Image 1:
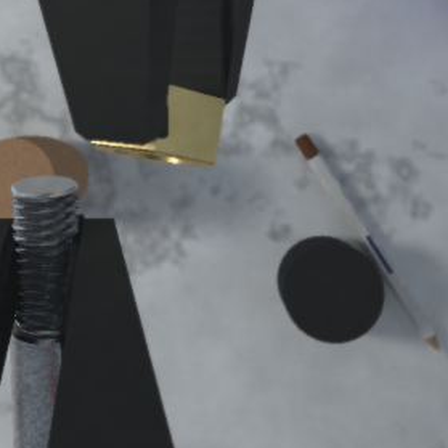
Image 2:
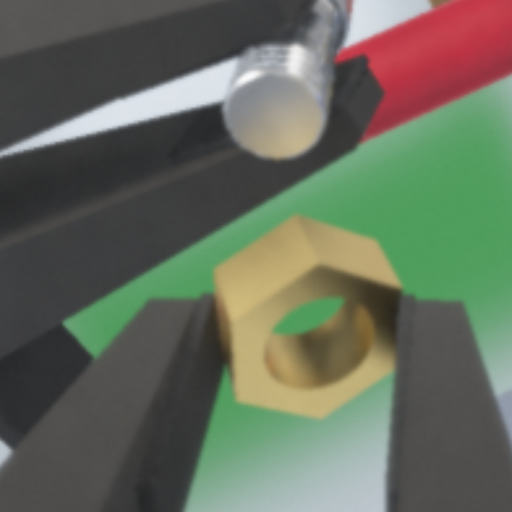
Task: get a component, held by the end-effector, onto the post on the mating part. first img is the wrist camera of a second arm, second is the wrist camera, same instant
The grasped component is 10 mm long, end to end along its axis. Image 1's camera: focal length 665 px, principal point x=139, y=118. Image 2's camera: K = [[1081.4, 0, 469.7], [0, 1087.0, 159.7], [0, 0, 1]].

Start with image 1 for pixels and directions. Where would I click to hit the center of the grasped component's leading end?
x=152, y=157
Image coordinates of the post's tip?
x=44, y=184
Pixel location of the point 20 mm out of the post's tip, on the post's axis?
x=41, y=69
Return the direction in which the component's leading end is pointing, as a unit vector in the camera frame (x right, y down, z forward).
[-0.16, 0.98, -0.12]
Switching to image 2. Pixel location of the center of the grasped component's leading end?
x=297, y=291
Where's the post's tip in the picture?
x=274, y=116
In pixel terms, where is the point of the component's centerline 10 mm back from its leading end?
x=319, y=343
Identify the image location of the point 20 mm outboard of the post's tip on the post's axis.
x=250, y=214
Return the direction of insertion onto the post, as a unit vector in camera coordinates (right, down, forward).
[-0.04, -0.52, 0.86]
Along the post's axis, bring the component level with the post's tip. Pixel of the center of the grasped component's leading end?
x=302, y=257
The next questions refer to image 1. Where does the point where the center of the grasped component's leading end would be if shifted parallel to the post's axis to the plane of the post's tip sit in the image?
x=151, y=197
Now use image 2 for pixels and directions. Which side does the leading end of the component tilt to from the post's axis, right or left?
left
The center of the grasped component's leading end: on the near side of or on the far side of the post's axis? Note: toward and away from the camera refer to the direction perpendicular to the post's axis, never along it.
far side
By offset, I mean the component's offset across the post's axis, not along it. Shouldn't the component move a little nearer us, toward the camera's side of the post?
Yes
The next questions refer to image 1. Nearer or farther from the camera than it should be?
nearer
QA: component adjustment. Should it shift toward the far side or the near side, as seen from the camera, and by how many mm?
Far side, 8.8 mm
